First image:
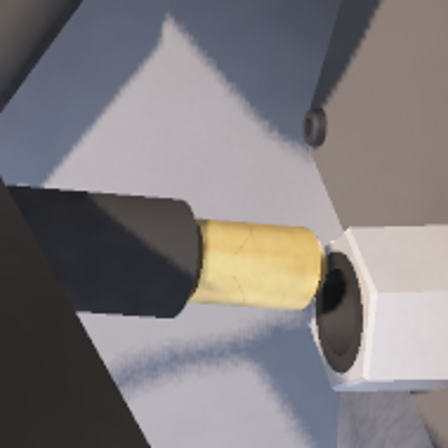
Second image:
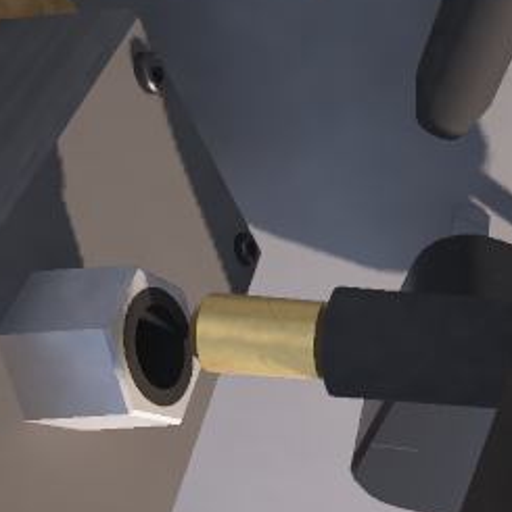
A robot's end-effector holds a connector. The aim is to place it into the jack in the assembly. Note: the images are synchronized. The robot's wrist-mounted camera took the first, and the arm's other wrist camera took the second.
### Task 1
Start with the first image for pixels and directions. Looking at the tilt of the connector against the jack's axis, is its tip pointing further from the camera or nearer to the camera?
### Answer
further
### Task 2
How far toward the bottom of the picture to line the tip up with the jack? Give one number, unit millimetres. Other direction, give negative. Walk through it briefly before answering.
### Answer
Tip at (311, 269), jack at (337, 311)
Gap along the axis ≈ 2.0 mm
Pushed straight in, it lands at (332, 269)
Its miss has a component of 42.9 px toward the top of the picture
Scale that way ≈ 10.13 px/mm
Offset = 42.9 / 10.13 = 4.2 mm
So: +4.2
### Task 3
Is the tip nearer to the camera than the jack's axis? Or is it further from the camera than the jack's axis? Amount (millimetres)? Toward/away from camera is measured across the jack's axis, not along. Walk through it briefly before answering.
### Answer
The first image: tip at (311, 269), jack at (337, 311)
The second image: tip at (200, 331), jack at (160, 347)
Let g be the gap along the axis, d the offset away from the first image's camera, and s the offset downward in the first image
s ≈ -4.2 mm
In the first image it looks 2.3 mm out along the axis: 0.94 g + 0.35 d + 0.01 s = 2.3
In the second image it looks -1.4 mm across the axis (down is positive): -1.0 d + 0.06 s = -1.4
Solving: g = 2.1 mm, d = 1.1 mm
So: further, 1.1 mm
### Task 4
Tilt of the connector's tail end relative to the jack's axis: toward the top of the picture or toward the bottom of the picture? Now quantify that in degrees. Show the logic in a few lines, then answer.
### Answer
Tip at (311, 269)
20 mm back along its center line: (114, 254)
If it were straight, that would be at (107, 274)
The difference has a component of 19.3 px toward the top of the picture
At about 10.04 px/mm, that's 19.3 / 10.04 = 1.9 mm
Its tail end leans asin(1.9 / 20) = 5° that way, so its tip points toward the bottom of the picture
So: up, 5°
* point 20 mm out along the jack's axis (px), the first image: (131, 316)
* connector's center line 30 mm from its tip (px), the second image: (488, 353)
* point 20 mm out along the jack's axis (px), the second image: (357, 333)
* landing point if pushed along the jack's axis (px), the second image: (181, 332)
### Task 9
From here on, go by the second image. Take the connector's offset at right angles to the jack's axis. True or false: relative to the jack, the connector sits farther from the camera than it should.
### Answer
True
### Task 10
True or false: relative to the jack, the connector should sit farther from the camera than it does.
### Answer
False
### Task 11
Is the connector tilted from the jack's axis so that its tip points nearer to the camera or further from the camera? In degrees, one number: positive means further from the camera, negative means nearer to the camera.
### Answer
-6
